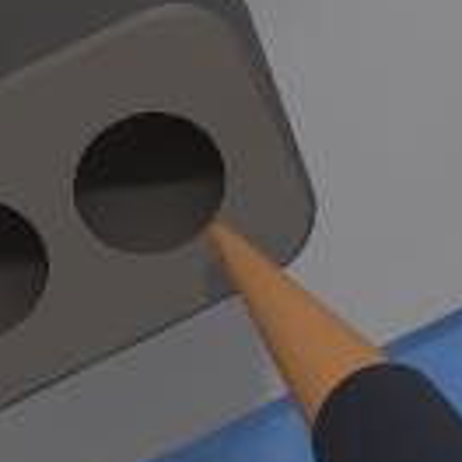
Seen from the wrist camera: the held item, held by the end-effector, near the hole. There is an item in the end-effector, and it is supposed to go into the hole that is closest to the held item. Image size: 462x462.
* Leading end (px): x=219, y=232
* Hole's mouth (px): x=150, y=183
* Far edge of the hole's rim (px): x=166, y=251
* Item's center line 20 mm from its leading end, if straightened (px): x=250, y=350
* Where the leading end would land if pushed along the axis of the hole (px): x=210, y=196

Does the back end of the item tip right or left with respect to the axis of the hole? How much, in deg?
10° right

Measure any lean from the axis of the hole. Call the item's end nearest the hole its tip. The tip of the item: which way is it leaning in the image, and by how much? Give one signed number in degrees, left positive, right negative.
10°

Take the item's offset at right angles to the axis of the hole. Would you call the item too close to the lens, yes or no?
No

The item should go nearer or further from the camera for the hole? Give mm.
Nearer, 2.6 mm.

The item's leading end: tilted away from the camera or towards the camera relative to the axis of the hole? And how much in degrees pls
5° away

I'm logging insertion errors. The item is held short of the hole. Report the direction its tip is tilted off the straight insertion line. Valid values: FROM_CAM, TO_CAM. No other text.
FROM_CAM
